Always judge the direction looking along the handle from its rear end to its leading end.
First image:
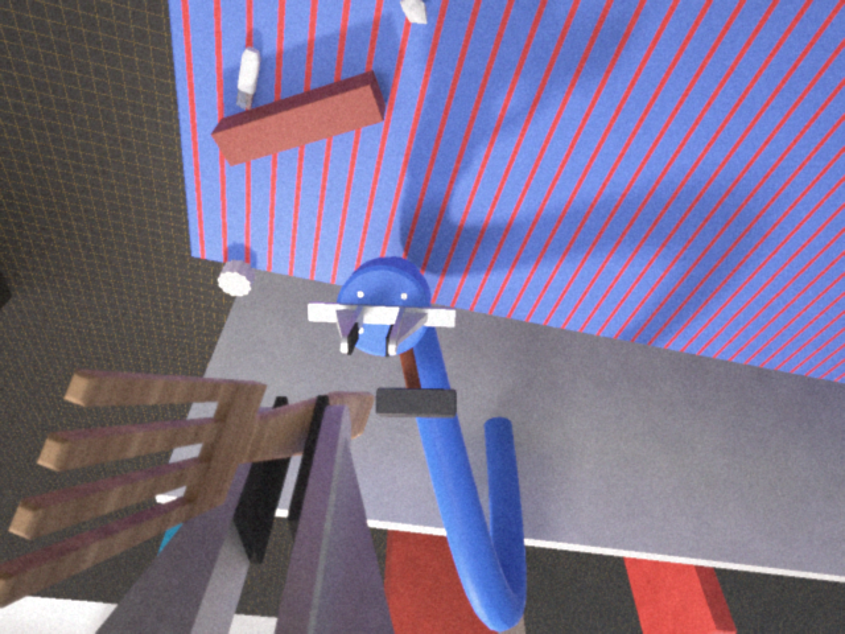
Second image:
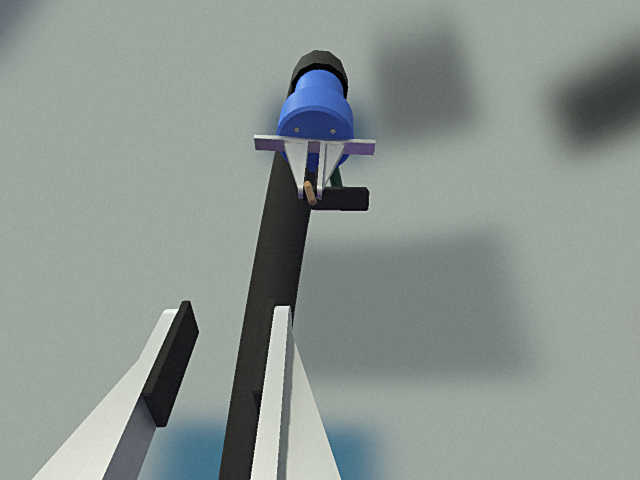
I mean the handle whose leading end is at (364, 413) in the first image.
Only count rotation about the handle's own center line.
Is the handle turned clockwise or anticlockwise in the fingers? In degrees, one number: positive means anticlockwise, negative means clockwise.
-20
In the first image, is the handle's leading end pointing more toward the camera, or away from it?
Away
